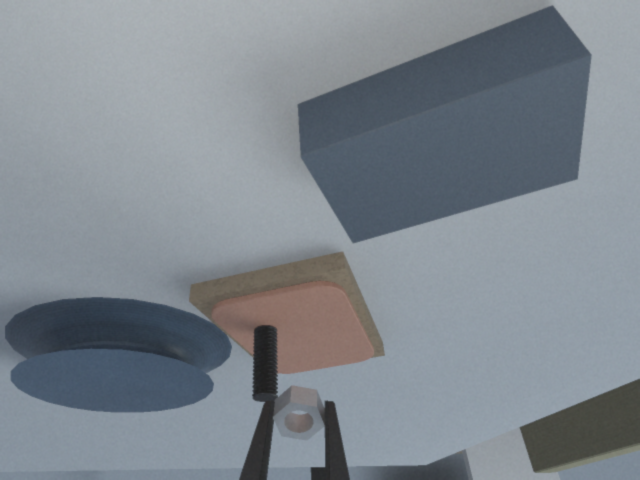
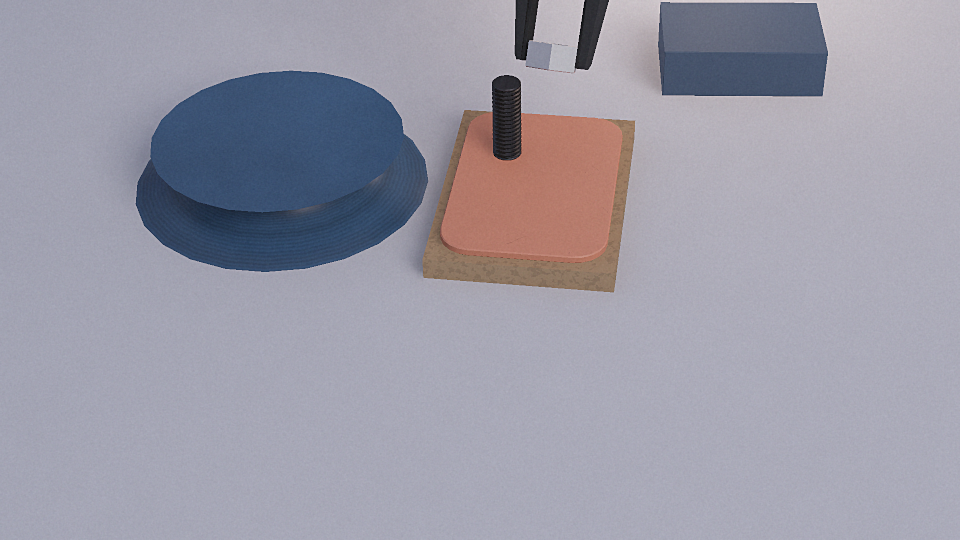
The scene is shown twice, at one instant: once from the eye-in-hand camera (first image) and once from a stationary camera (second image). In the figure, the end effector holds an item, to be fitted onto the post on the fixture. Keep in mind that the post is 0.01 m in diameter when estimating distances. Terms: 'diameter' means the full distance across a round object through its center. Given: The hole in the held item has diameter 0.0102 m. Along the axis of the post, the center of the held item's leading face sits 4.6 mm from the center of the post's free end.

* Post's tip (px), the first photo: (265, 398)
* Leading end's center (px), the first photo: (299, 403)
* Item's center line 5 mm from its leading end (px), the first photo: (299, 414)
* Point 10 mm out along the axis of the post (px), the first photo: (264, 426)
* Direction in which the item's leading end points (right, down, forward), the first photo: [0.00, -0.40, 0.92]
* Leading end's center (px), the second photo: (550, 69)
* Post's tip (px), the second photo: (506, 82)
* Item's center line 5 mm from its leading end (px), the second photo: (552, 54)
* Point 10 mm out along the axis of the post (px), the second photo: (506, 56)
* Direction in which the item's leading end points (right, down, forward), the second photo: [-0.14, 0.98, 0.16]
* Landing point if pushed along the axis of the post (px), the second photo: (550, 81)
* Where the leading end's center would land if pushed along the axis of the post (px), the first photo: (299, 391)
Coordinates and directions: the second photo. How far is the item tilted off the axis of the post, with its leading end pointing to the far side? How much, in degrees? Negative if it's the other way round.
-29
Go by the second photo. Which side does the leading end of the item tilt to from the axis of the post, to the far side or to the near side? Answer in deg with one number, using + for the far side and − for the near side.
-29
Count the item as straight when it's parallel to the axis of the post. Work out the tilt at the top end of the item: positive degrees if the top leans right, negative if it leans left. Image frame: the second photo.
+8°
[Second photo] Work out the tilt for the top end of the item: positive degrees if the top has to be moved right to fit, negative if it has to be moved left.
-8°
